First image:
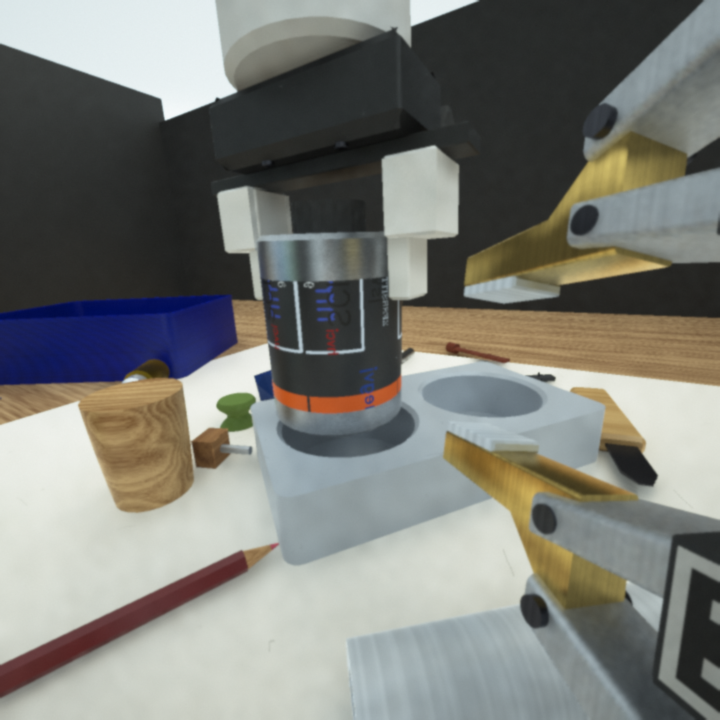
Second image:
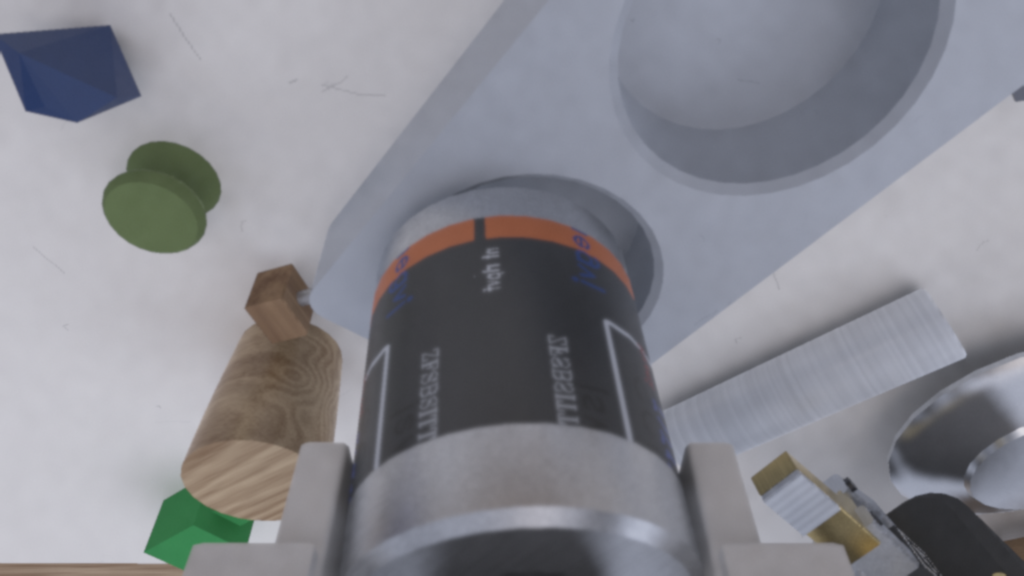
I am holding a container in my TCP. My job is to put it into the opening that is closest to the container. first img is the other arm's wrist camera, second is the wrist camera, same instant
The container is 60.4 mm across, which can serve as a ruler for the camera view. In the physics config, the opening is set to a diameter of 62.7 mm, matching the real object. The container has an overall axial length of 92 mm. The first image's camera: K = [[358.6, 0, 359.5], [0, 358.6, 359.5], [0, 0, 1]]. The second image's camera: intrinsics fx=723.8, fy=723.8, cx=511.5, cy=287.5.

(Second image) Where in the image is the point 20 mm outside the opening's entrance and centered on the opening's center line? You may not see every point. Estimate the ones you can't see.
x=534, y=343

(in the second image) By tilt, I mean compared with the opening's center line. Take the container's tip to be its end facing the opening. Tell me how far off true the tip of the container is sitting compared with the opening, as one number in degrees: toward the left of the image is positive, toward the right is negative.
2°

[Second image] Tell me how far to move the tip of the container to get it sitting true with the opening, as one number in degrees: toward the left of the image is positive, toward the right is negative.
-2°

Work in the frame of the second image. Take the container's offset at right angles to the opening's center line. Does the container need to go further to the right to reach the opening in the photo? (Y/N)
Y

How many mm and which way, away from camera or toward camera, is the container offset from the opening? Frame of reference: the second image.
4.2 mm toward the camera.

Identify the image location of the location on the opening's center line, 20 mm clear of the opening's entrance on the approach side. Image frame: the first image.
x=345, y=379

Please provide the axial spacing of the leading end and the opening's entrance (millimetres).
3.5

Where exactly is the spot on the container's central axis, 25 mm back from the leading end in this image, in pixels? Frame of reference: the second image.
x=506, y=361

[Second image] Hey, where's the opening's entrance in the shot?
x=530, y=286

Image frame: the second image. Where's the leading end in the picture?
x=501, y=284

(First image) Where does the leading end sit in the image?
x=339, y=406

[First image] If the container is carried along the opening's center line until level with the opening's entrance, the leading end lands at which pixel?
x=339, y=413

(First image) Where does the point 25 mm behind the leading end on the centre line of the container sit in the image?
x=336, y=358

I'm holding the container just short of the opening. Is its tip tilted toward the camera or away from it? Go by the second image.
Toward the camera.

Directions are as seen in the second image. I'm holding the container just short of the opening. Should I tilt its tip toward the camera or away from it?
Away from the camera.

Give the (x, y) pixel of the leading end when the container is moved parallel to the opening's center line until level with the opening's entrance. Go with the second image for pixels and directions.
x=501, y=274

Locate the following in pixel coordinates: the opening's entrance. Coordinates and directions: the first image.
x=348, y=419
